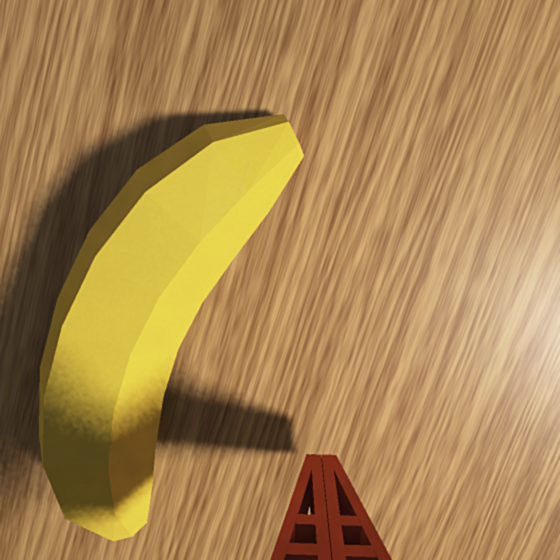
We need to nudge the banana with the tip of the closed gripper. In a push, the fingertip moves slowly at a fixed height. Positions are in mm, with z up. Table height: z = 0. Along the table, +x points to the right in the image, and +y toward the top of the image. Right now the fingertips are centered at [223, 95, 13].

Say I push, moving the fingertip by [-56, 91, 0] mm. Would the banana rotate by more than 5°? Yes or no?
Yes

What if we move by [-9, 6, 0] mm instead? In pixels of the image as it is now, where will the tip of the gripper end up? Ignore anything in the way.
[286, 451]
